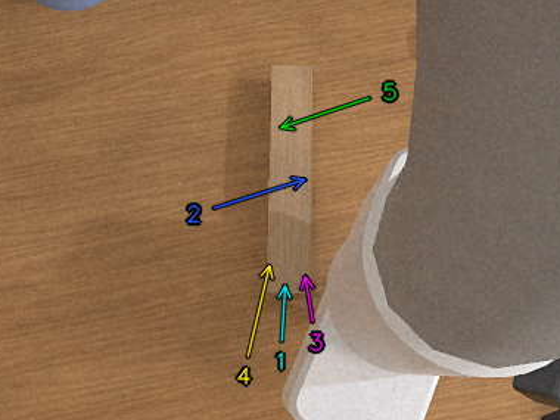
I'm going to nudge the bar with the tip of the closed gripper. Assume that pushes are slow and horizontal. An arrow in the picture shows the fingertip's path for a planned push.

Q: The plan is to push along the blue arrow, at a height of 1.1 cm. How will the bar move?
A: It slides, and turns counterclockwise by about 10° (seen from above).
